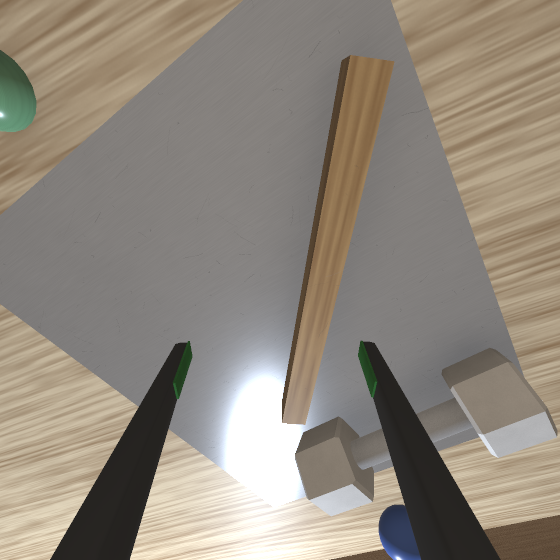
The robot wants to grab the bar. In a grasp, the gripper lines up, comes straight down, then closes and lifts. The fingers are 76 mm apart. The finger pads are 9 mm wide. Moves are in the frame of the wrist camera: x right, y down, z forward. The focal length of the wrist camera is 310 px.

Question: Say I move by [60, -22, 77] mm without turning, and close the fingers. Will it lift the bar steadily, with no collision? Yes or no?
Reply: No

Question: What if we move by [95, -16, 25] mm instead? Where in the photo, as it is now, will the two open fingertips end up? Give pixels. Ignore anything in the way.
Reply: [383, 309] and [525, 308]

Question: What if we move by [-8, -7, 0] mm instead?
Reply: [172, 332] and [340, 332]

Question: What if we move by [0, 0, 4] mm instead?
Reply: [192, 347] and [356, 346]
